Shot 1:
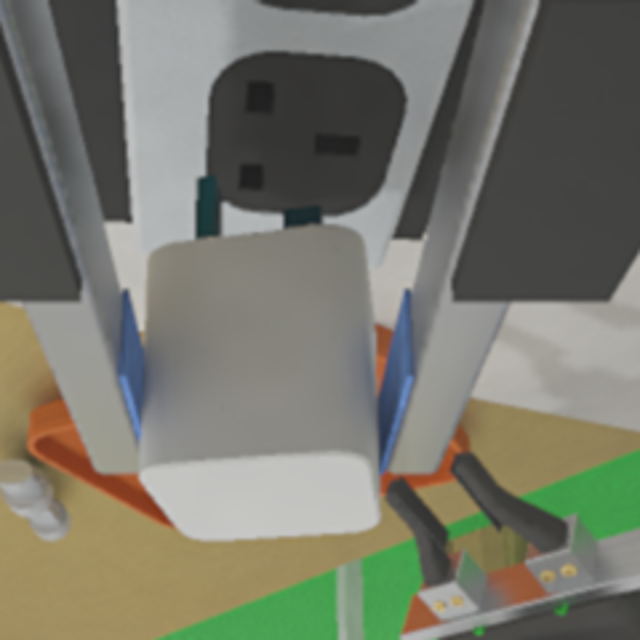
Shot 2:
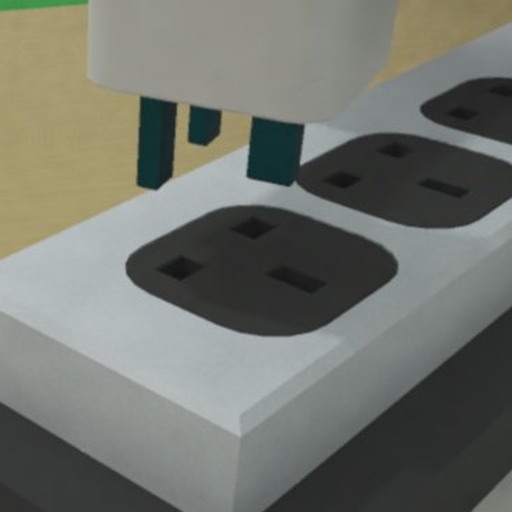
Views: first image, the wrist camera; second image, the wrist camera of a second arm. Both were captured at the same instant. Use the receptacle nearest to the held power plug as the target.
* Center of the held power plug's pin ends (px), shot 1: [266, 216]
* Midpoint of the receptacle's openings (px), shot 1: [301, 143]
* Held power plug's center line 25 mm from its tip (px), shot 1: [266, 324]
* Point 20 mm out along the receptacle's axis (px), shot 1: [302, 227]
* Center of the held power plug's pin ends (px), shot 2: [230, 171]
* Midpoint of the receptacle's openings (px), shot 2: [261, 263]
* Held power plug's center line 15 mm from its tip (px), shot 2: [238, 88]
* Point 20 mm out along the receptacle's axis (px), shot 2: [273, 159]
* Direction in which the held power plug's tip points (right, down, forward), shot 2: [0.00, 0.85, 0.53]
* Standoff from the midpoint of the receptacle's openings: 16.4 mm
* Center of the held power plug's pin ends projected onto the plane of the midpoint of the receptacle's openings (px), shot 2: [222, 254]
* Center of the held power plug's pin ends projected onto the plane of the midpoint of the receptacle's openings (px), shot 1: [266, 148]

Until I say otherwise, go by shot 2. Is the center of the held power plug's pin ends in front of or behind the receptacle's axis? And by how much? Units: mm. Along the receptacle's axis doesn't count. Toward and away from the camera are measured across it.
2.1 mm behind

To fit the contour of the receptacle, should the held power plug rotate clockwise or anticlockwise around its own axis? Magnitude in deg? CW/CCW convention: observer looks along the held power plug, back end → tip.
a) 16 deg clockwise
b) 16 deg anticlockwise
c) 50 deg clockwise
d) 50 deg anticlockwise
a

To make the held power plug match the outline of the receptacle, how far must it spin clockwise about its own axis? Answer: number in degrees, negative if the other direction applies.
16

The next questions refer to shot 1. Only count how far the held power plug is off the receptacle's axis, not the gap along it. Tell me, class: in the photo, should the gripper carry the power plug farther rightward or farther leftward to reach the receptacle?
It should carry it farther rightward.

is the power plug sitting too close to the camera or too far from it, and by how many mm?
too far from the camera, 1.3 mm

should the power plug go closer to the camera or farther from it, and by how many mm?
closer to the camera, 1.3 mm
